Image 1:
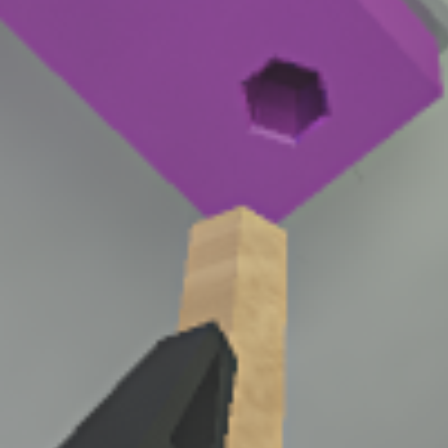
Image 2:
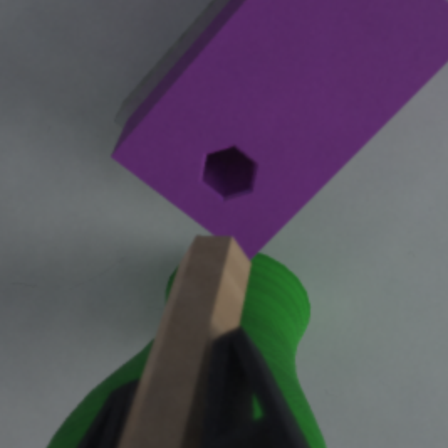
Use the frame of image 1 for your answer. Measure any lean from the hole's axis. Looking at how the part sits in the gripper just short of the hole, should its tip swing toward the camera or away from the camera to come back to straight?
Its tip should swing 5° away from the camera.
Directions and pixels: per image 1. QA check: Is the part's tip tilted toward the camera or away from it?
The tip is tilted 5° toward the camera.
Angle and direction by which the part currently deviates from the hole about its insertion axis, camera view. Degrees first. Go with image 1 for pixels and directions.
18° clockwise
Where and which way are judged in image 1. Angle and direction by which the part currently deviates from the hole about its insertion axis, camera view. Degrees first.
18° clockwise
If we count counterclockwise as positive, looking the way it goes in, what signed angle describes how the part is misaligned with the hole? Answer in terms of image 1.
-18°
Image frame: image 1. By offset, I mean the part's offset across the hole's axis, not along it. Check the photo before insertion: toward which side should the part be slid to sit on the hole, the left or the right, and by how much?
The right, 2.6 mm
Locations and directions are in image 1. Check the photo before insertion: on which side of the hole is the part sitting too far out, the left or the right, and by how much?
The left, 2.6 mm
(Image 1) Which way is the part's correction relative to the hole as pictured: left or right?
Right
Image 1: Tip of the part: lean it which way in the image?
Right
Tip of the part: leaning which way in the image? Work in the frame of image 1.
Left
